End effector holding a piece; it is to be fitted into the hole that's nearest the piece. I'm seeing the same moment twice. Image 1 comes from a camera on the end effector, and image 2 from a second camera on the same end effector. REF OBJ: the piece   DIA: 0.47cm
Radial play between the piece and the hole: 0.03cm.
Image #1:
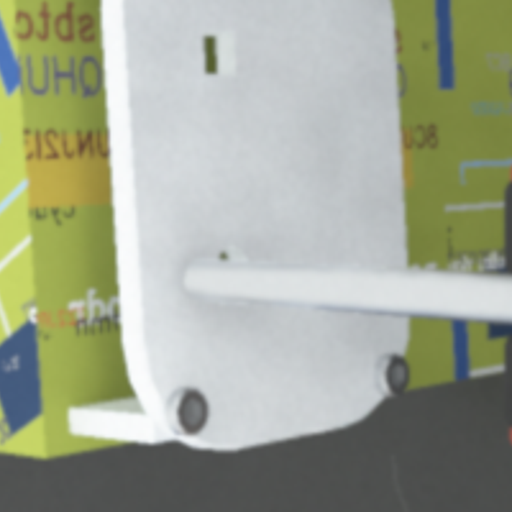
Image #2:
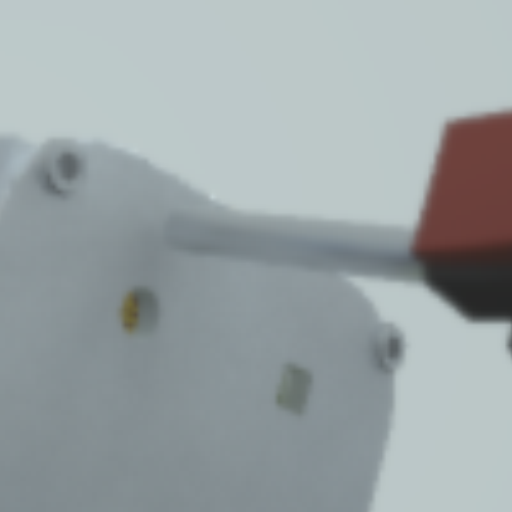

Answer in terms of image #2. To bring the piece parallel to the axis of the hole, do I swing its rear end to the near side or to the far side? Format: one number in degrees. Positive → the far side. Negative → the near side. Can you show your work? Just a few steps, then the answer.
Leading end at [182, 229]
20 mm back along its center line: [325, 245]
If it were straight, that would be at [341, 227]
The difference has a component of 14.8 px to the near side
At about 7.1 px/mm, that's 14.8 / 7.1 = 2.1 mm
Its rear end leans asin(2.1 / 20) = 6° that way, so its leading end points to the far side
So: 6
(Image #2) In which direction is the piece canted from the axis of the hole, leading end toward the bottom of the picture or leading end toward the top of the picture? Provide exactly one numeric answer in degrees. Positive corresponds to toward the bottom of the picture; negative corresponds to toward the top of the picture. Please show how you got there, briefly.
Leading end at [182, 229]
20 mm back along its center line: [325, 245]
If it were straight, that would be at [341, 227]
The difference has a component of 19.0 px toward the bottom of the picture
At about 11.3 px/mm, that's 19.0 / 11.3 = 1.7 mm
Its rear end leans asin(1.7 / 20) = 5° that way, so its leading end points toward the top of the picture
So: -5
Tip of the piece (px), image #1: [198, 279]
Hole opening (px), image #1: [232, 270]
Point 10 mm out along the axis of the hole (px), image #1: [297, 268]
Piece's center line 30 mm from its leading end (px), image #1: [443, 294]
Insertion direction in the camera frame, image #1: [-0.61, 0.00, 0.80]
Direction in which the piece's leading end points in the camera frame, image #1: [-0.70, -0.06, 0.72]
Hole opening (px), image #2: [140, 313]
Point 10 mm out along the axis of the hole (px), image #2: [214, 315]
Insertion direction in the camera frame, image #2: [-0.61, 0.00, 0.80]
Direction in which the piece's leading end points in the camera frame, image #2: [-0.52, -0.08, 0.85]
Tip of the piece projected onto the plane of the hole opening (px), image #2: [159, 230]
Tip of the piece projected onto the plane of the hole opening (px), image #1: [178, 280]
